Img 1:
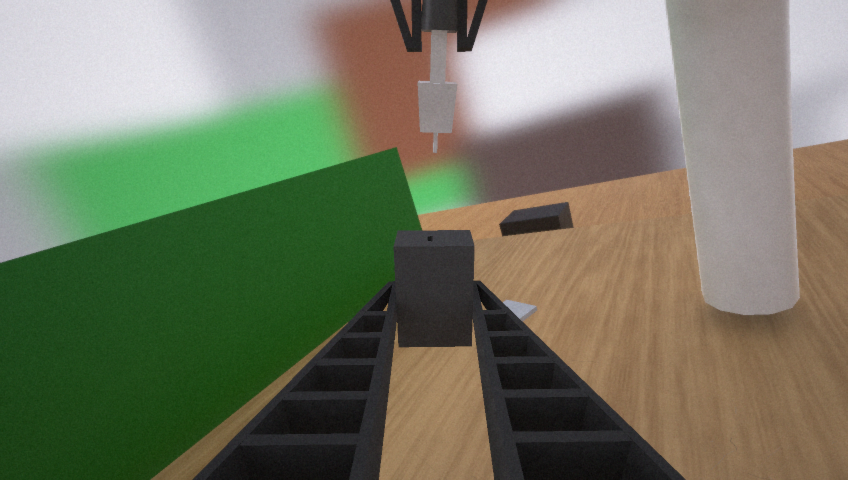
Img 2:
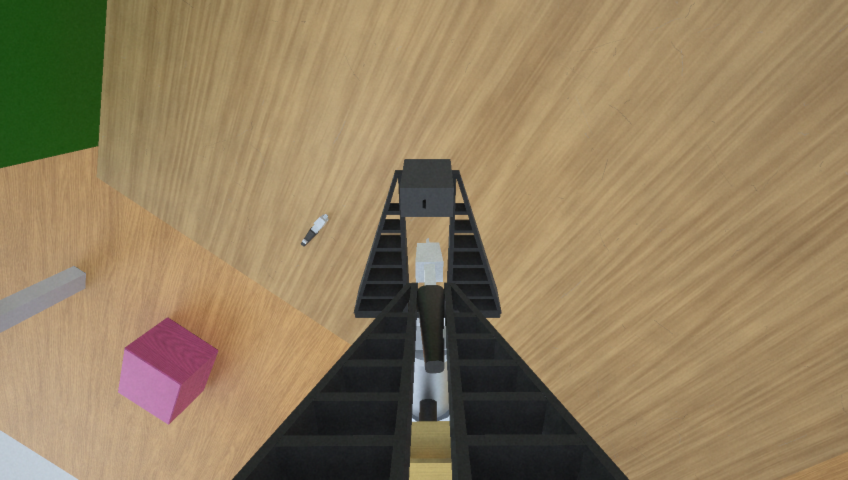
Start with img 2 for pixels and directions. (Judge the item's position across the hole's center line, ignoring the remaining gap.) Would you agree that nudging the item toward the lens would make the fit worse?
No
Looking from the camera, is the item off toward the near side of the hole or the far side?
Far side
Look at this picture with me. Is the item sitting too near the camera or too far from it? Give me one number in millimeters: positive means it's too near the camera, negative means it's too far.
-3.2 mm
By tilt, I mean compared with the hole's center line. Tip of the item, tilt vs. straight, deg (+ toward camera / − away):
5°
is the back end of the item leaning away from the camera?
yes
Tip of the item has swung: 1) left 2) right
1
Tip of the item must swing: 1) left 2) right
2
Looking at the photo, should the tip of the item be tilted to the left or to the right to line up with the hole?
To the right.
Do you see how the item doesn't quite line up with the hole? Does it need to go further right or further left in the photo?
It needs to go further left.
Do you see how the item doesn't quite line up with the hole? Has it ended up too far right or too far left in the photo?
It's ended up too far right.
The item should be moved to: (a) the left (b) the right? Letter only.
a
